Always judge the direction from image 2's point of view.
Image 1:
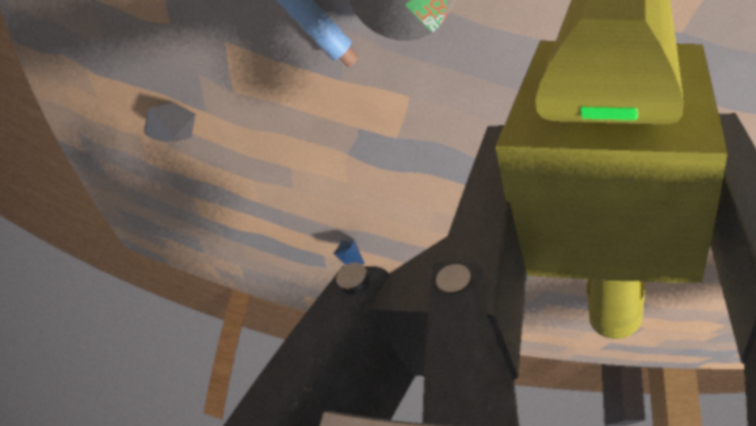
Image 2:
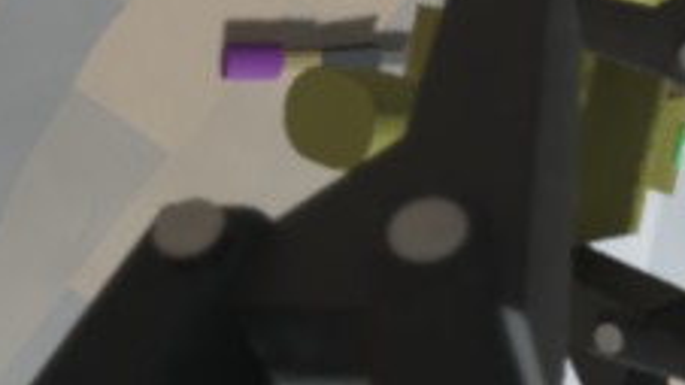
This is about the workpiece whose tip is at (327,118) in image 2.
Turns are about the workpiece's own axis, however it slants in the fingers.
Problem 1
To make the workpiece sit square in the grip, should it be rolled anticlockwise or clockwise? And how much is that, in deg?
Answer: Clockwise, 6 degrees
